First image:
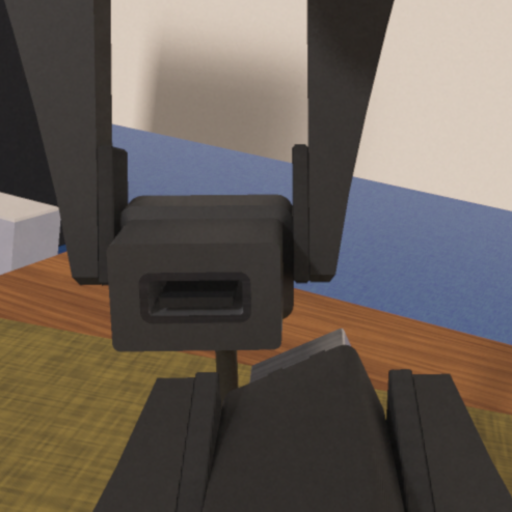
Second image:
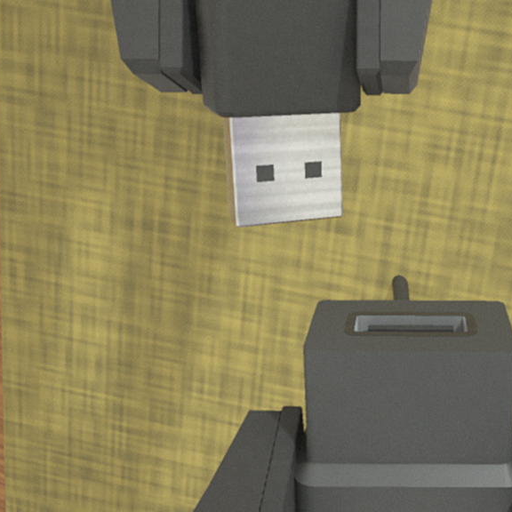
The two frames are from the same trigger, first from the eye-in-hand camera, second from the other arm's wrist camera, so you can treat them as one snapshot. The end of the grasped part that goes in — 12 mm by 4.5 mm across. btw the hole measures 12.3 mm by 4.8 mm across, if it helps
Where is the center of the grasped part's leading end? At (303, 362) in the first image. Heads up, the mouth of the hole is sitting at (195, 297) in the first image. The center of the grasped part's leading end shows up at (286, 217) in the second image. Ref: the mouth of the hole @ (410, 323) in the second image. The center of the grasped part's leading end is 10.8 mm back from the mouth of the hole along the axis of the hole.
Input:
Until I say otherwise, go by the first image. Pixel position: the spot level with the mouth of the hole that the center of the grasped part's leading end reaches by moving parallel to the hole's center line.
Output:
(303, 329)

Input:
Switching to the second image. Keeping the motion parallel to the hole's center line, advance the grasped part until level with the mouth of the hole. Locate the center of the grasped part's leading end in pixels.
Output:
(290, 308)

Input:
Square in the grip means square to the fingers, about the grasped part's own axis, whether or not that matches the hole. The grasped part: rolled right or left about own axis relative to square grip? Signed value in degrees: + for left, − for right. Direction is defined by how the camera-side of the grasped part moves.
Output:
-23

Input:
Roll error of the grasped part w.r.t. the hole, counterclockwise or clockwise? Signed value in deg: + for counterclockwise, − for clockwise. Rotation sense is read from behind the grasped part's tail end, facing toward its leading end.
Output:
23

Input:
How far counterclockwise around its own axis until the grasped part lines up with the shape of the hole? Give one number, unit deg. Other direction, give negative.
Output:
-23

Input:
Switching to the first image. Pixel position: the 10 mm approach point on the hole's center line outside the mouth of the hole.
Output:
(185, 325)

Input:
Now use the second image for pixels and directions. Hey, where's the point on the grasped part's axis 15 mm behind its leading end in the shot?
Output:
(280, 81)

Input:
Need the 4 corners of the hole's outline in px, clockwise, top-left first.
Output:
(357, 315), (464, 316), (467, 332), (354, 331)

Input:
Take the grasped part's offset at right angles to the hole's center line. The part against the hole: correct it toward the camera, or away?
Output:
toward the camera

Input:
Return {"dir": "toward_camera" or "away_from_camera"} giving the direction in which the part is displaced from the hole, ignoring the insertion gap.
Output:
{"dir": "away_from_camera"}

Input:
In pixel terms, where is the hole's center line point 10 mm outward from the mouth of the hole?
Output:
(411, 237)

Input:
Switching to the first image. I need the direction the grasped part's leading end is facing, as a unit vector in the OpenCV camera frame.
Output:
[-0.03, -0.24, 0.97]

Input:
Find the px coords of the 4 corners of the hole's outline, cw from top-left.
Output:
(147, 281), (242, 280), (243, 314), (148, 315)

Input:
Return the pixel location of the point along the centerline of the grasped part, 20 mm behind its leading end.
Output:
(304, 442)
